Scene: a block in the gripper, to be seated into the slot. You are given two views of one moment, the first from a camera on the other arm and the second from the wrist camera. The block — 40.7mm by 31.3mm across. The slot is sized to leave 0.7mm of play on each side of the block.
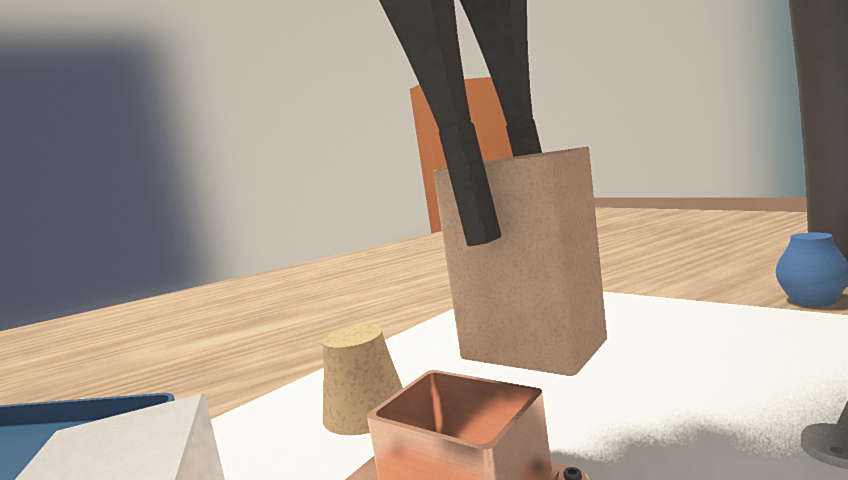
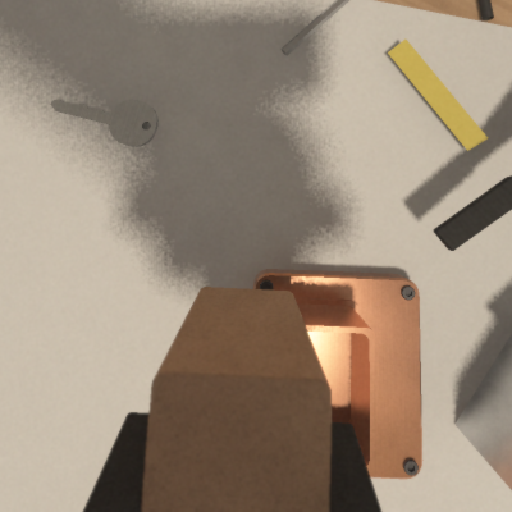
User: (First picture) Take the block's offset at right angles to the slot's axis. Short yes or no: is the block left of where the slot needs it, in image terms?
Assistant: No

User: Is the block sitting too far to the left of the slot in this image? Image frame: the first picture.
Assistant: No

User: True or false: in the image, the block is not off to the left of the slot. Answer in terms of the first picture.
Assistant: True

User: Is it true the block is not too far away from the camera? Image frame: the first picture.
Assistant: No

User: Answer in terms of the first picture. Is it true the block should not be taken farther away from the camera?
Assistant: Yes
